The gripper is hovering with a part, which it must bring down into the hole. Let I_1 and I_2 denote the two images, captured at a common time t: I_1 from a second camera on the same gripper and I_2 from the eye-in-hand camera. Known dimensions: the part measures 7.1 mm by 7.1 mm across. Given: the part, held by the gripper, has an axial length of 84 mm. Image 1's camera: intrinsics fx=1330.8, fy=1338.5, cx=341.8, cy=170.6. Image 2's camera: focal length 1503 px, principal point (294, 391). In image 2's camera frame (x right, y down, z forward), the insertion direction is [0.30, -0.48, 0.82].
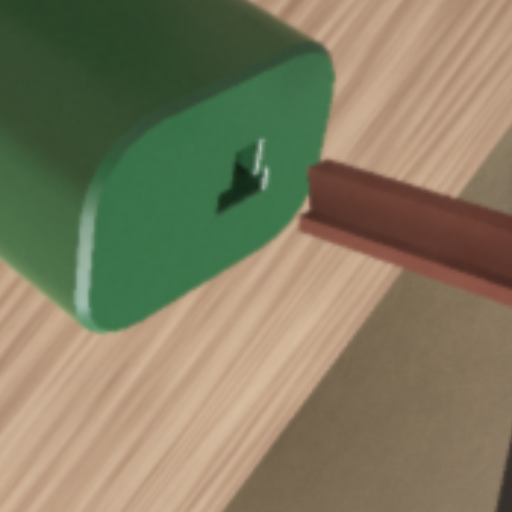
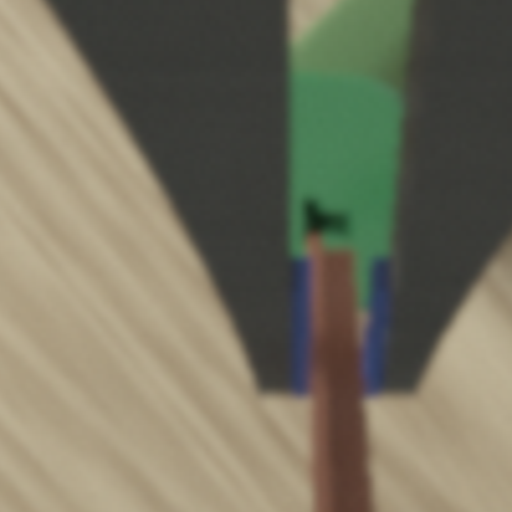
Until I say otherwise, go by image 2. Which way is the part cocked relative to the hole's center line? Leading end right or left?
Left
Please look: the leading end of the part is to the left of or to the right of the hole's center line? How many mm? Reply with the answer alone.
Right, 3.5 mm
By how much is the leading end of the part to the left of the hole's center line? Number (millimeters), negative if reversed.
-3.5
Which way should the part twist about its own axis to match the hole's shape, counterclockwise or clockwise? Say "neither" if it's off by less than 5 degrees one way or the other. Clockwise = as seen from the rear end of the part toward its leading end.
neither
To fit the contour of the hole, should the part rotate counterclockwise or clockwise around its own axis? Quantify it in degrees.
Counterclockwise, 2 degrees
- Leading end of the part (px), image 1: (315, 190)
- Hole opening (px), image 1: (245, 174)
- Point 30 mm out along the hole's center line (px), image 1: (445, 312)
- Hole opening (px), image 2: (327, 224)
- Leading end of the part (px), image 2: (331, 255)
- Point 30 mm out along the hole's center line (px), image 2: (269, 305)
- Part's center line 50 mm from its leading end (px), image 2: (338, 420)
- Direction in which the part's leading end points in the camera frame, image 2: [0.00, -0.50, 0.87]
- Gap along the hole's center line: 9.8 mm
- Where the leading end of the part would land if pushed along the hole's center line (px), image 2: (347, 230)
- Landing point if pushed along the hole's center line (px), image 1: (253, 148)
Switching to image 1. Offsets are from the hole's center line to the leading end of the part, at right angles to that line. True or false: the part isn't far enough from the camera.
True
